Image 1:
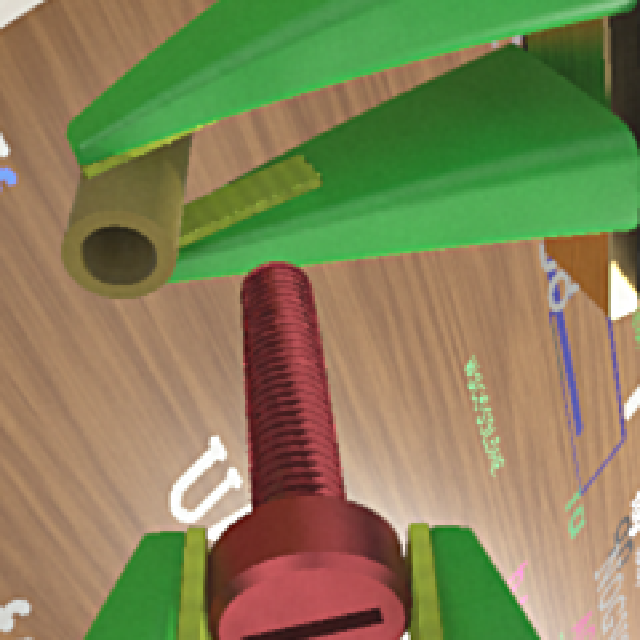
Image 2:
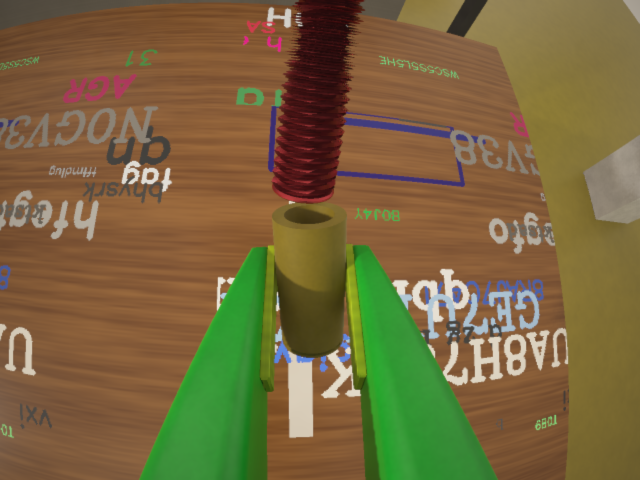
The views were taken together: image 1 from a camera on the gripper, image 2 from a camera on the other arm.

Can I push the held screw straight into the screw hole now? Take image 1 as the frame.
Not yet. Tilt the held screw's back end 2 deg to the left and 10 deg away from the viewer, pivoting on its leading end. Move the held screw 18.1 mm to the left and 6.5 mm away from the viewer. Then slide it straight in.
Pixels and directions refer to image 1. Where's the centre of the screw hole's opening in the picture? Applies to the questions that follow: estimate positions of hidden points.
[118, 256]
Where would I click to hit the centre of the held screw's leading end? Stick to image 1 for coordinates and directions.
[276, 290]
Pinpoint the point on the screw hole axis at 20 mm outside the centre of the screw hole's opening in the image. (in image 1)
[96, 379]
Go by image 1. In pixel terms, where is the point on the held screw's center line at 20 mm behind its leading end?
[288, 407]
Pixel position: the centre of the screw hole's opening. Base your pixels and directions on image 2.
[309, 213]
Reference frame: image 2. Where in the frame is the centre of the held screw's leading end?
[302, 190]
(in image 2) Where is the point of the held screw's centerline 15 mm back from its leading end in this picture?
[319, 69]
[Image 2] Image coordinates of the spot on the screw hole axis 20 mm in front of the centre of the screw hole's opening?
[306, 104]
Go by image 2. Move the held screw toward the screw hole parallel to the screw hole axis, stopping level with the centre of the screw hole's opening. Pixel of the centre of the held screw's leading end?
[305, 266]
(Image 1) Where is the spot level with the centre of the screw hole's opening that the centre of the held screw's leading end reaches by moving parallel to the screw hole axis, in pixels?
[277, 228]
